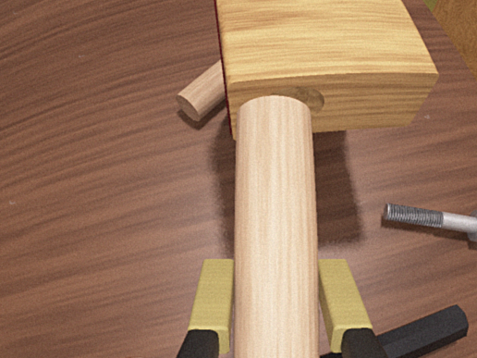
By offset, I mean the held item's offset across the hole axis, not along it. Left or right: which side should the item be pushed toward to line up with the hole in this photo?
right
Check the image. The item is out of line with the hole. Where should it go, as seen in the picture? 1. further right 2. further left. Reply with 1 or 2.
1
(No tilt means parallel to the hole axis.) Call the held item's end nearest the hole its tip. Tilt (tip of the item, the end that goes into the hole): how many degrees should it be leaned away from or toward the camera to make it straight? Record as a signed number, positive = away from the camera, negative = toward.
2°
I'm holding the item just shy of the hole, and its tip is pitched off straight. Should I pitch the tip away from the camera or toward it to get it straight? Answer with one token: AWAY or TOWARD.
AWAY
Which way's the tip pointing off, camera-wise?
Toward the camera.
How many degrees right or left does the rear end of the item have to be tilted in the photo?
8° right.
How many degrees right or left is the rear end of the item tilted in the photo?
8° left.
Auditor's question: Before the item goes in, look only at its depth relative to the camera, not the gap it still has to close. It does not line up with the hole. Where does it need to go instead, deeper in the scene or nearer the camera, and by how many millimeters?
Deeper in the scene, 17.1 mm
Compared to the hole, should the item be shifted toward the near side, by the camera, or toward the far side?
Toward the far side, 17.1 mm.
